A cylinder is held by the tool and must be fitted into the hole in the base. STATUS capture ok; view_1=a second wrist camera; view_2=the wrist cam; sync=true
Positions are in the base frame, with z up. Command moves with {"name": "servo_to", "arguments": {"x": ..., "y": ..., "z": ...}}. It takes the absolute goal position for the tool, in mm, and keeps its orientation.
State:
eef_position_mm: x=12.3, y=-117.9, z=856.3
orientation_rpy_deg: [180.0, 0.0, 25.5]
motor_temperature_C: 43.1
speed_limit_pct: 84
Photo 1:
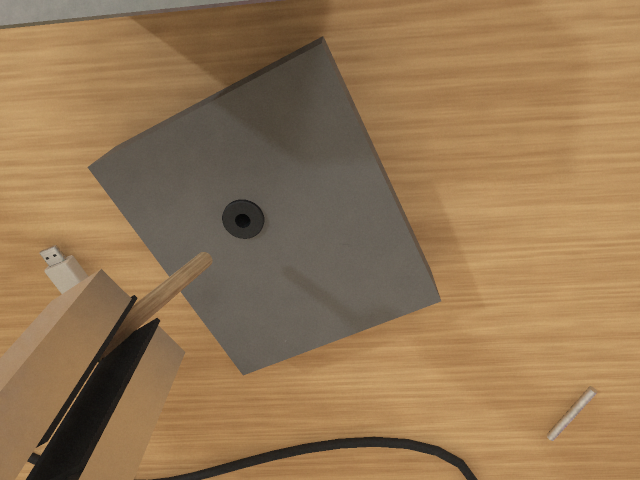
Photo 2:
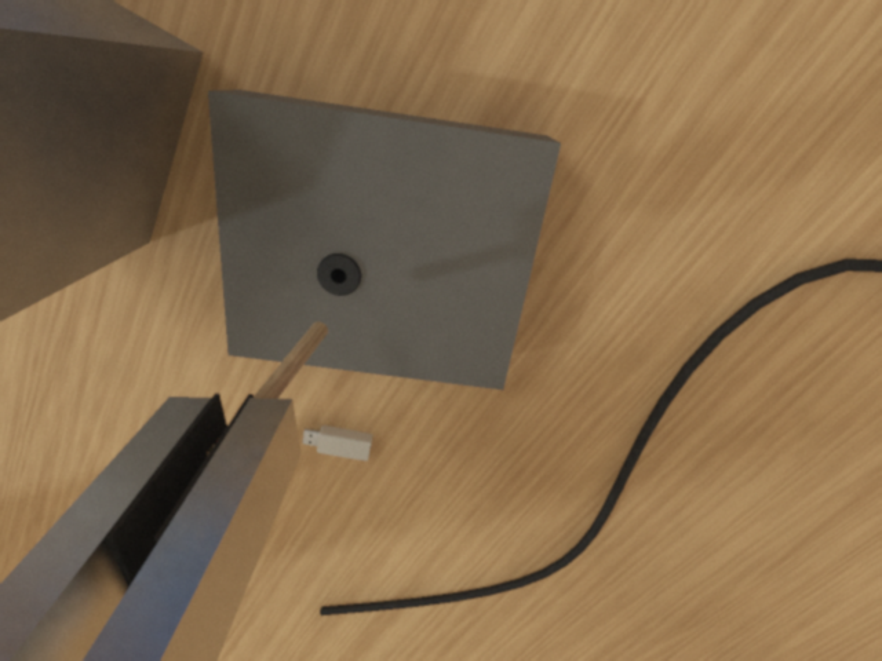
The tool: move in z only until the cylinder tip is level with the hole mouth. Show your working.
Now at x=12.3, y=-117.9, z=856.3
Move by x=0.0, y=0.0, z=-19.5
x: 12.3 + 0.0 = 12.3
y: -117.9 + 0.0 = -117.9
z: 856.3 - 19.5 = 836.8
=> {"name": "servo_to", "arguments": {"x": 12.3, "y": -117.9, "z": 836.8}}

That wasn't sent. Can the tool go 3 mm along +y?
{"name": "servo_to", "arguments": {"x": 12.3, "y": -114.9, "z": 856.3}}
